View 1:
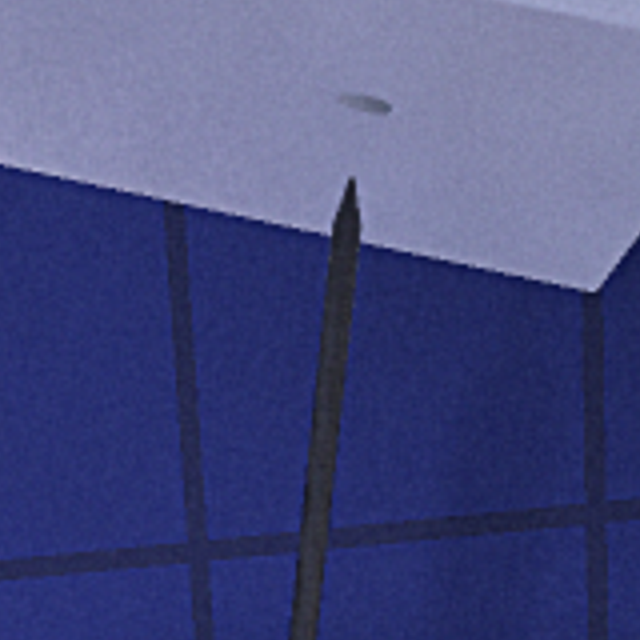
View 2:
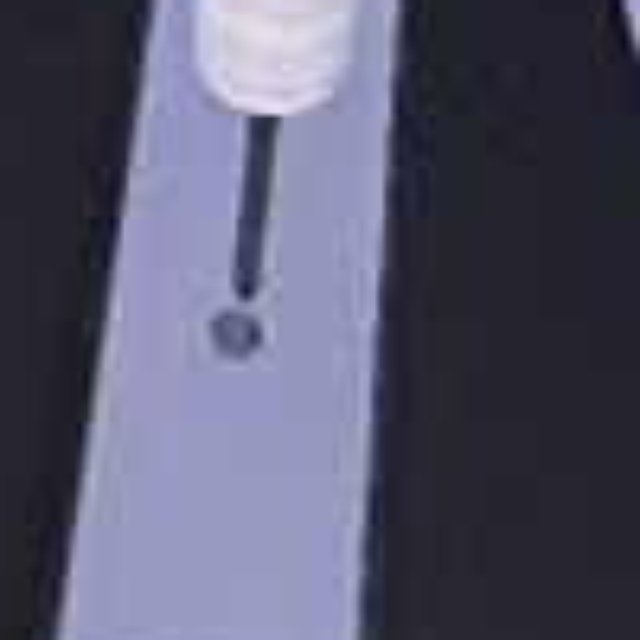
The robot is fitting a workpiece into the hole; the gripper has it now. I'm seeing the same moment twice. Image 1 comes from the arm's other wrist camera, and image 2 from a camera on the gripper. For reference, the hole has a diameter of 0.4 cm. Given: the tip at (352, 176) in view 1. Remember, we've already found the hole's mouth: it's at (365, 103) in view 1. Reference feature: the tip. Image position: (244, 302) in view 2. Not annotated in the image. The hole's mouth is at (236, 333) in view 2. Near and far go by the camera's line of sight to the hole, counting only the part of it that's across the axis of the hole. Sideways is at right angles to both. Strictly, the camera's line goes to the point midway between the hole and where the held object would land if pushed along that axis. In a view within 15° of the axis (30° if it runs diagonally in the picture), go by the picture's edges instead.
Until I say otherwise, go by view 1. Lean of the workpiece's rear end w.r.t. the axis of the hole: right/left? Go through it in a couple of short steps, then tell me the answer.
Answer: Tip at (352, 176)
20 mm back along its center line: (320, 473)
If it were straight, that would be at (287, 468)
The difference has a component of 33.8 px right
At about 13.4 px/mm, that's 33.8 / 13.4 = 2.5 mm
Its rear end leans asin(2.5 / 20) = 7° that way, so its tip points left
Answer: Right
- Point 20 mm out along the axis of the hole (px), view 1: (298, 402)
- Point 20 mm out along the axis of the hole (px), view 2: (284, 220)
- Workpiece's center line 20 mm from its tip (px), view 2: (257, 180)
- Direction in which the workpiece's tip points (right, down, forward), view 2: [-0.01, 0.62, 0.79]
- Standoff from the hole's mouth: 4.6 mm
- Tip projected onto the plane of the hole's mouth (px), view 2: (233, 327)
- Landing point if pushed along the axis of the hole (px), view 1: (368, 106)
